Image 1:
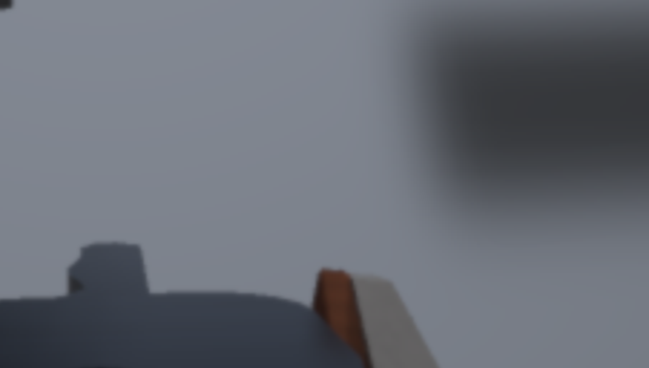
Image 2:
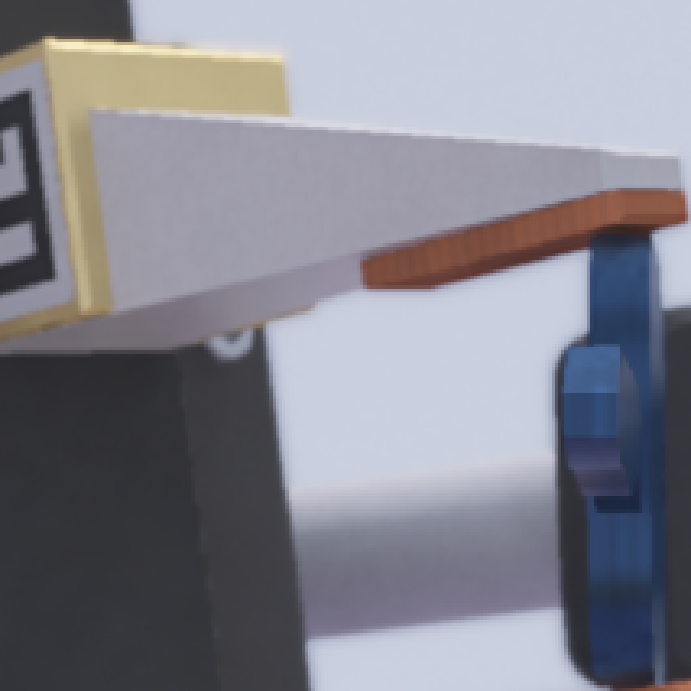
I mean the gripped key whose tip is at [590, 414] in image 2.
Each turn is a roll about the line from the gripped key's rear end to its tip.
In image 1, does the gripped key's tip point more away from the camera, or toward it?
away

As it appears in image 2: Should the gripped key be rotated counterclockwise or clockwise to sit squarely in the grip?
counterclockwise
